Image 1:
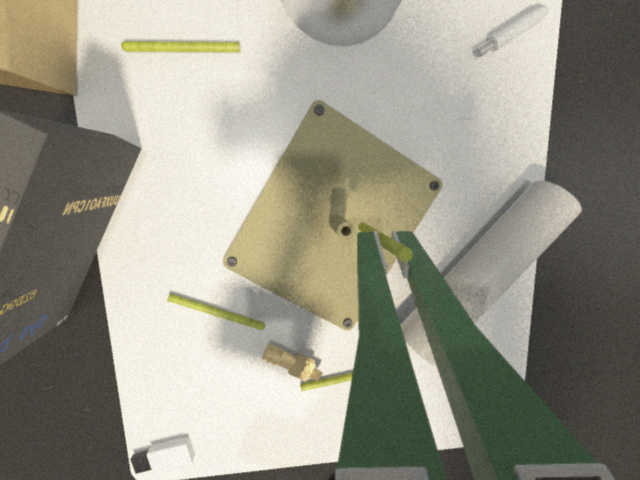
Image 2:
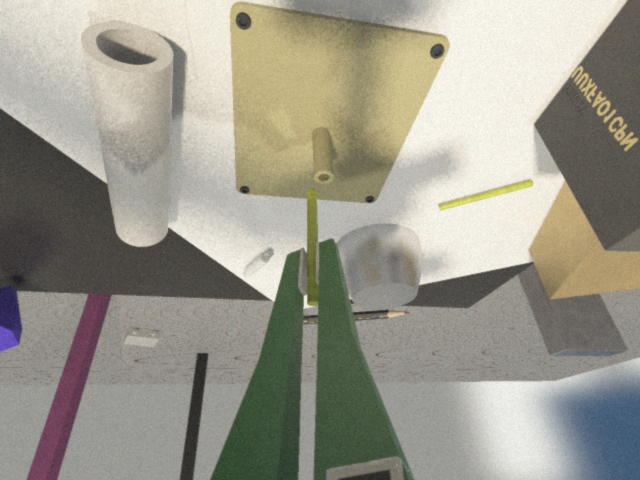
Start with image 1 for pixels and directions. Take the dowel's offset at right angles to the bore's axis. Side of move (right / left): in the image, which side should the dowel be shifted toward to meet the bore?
Left
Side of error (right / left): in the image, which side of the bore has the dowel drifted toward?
Right
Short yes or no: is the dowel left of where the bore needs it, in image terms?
No
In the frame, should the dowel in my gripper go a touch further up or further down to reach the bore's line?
down
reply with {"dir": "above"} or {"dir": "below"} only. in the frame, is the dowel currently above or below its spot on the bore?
{"dir": "above"}
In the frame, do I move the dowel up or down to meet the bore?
down
